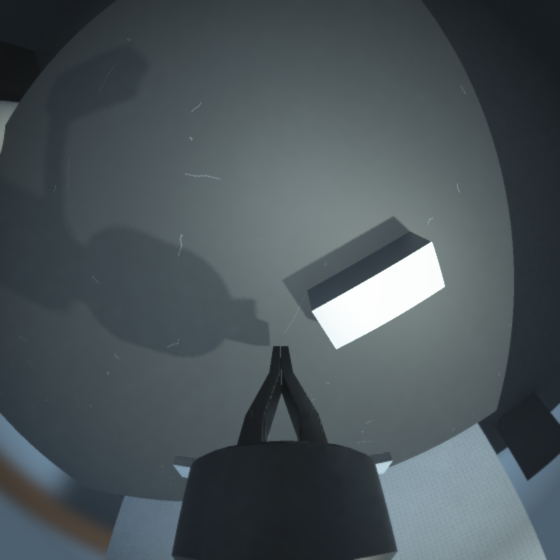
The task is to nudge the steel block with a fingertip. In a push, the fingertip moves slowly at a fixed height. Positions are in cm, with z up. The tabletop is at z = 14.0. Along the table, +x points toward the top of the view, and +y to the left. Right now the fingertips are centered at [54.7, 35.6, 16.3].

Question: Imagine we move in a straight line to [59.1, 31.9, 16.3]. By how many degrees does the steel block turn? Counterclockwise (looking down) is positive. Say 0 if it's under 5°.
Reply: -16
